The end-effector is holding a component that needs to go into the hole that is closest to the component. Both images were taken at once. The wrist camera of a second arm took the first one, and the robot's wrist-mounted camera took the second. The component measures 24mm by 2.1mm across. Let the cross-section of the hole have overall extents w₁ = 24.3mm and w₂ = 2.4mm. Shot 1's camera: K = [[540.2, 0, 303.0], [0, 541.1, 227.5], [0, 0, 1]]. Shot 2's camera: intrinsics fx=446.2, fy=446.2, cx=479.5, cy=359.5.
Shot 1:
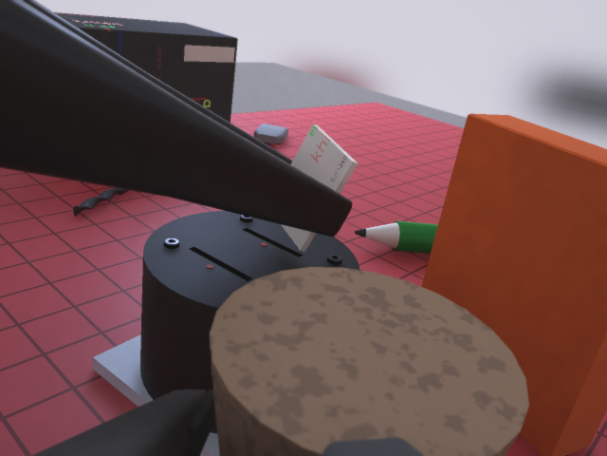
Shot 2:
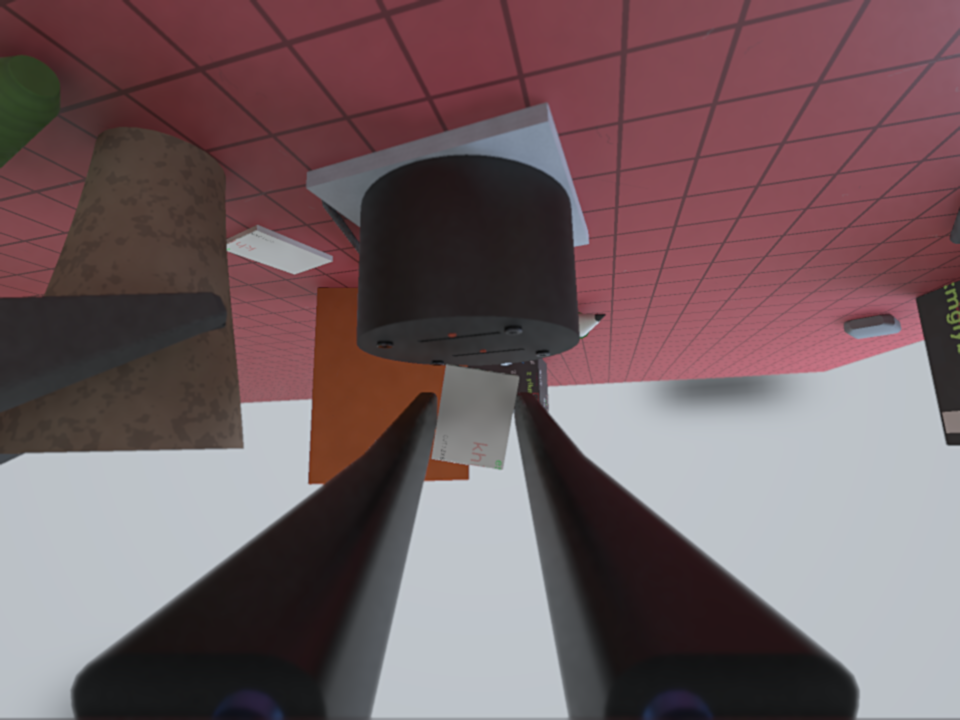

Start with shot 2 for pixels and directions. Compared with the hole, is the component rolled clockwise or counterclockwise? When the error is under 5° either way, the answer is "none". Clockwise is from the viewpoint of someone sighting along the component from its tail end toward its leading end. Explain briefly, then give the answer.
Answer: Across its leading end, its midline runs from (446, 364) to (519, 376)
Matched to the hole, that would run from (450, 362) to (517, 377)
So it's rolled about 21° clockwise
So: clockwise

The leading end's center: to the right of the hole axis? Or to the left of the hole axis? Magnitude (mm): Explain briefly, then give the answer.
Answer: Leading end at (482, 370), hole at (487, 352)
Gap along the axis ≈ 5.1 mm
Pushed straight in, it lands at (482, 354)
Its miss has a component of 4.9 px left
Scale that way ≈ 3.08 px/mm
Offset = 4.9 / 3.08 = 1.6 mm
So: 1.6 mm left

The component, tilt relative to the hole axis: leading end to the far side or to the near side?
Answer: near side

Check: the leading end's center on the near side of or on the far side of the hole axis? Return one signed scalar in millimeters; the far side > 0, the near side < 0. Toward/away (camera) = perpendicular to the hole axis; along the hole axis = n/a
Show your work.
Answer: Shot 2: leading end at (482, 370), hole at (487, 352)
Shot 1: leading end at (285, 228), hole at (271, 241)
Let g be the gap along the axis, d the offset away from shot 2's camera, and s the offset to the right in shot 2
s ≈ -1.6 mm
In shot 2 it looks 5.6 mm out along the axis: 0.98 g + 0.2 d = 5.6
In shot 1 it looks 3.7 mm across the axis (right is positive): 0.84 d - 0.54 s = 3.7
Solving: g = 5.0 mm, d = 3.4 mm
So: 3.4

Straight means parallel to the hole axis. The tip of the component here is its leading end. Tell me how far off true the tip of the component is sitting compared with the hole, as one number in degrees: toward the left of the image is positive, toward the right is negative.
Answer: -11°

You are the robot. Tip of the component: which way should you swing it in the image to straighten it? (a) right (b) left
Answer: b
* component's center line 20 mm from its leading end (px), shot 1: (315, 176)
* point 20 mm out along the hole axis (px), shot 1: (279, 183)
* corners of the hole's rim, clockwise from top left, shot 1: (241, 229), (246, 227), (303, 255), (298, 257)
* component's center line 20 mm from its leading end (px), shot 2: (473, 429)
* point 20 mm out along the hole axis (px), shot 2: (488, 415)
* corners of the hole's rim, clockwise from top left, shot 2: (451, 355), (522, 348), (525, 349), (454, 356)
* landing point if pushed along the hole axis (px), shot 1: (283, 242)
